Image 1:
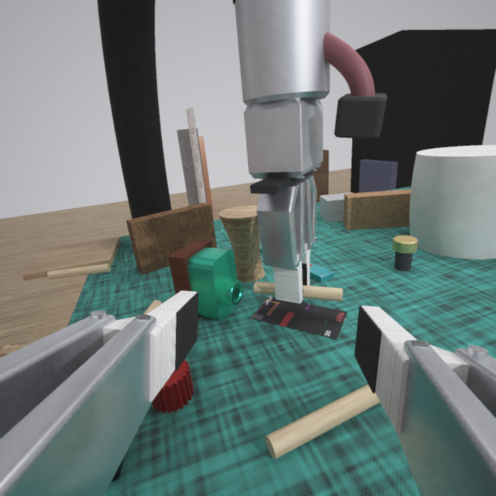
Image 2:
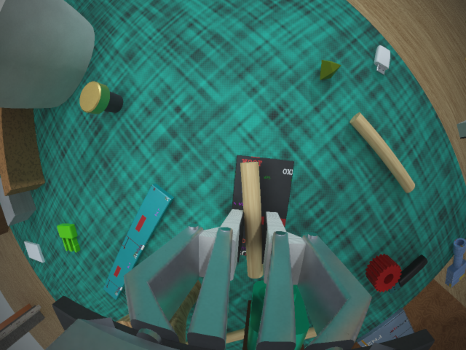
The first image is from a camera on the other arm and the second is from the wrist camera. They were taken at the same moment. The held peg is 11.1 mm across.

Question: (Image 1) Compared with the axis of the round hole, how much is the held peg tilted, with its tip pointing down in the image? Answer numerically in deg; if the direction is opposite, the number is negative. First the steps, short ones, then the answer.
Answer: Tip at [255, 287]
50 mm back along its center line: [309, 292]
If it were straight, that would be at [307, 295]
The difference has a component of 3.9 px up in the image
At about 1.15 px/mm, that's 3.9 / 1.15 = 3.4 mm
Its tail end leans asin(3.4 / 50) = 4° that way, so its tip points down in the image
=> 4
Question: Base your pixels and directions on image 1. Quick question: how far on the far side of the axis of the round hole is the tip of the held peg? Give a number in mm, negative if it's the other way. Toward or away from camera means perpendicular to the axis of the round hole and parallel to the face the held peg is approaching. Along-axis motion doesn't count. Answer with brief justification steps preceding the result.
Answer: Image 1: tip at [255, 287], round hole at [237, 292]
Image 2: tip at [255, 274], round hole at [281, 287]
Let g be the gap along the axis, d the offset away from image 1's camera, and s the offset downward in image 1
s ≈ -7.8 mm
In image 1 it looks 16.0 mm out along the axis: 0.89 g + 0.45 d + 0.01 s = 16.0
In image 2 it looks -19.9 mm across the axis (right is positive): -0.93 d + 0.37 s = -19.9
Solving: g = 8.8 mm, d = 18.3 mm
=> 18.3
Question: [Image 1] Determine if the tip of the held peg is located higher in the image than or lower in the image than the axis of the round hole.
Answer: Higher
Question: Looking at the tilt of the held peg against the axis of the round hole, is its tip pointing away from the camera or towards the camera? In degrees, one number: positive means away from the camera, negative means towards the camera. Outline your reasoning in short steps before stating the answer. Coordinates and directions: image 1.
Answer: If it were straight, the held peg would be seen about 66° from end-on
It's seen about 72° from end-on
Its tail end leans 72 - 66 = 6° away from the camera, so its tip points towards the camera
=> -6
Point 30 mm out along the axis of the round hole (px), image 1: [268, 298]
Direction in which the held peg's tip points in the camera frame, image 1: [-0.94, -0.04, 0.35]
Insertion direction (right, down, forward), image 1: [-0.89, -0.08, 0.45]
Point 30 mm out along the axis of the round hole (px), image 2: [287, 251]
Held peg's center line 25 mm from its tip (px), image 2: [254, 243]
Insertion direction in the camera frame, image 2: [-0.05, 0.99, 0.13]
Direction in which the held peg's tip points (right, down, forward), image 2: [0.08, 0.99, 0.11]
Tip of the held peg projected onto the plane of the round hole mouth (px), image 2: [254, 283]
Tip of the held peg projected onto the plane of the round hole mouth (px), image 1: [247, 286]
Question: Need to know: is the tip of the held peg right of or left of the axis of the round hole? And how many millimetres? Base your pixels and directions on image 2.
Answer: 19.9 mm left
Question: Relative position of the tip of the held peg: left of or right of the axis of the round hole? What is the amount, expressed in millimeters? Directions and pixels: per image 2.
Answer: 19.9 mm left
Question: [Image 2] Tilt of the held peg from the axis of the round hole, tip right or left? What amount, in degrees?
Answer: 7° right
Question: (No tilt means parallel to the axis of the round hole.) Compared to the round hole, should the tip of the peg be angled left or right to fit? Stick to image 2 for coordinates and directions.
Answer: Left.
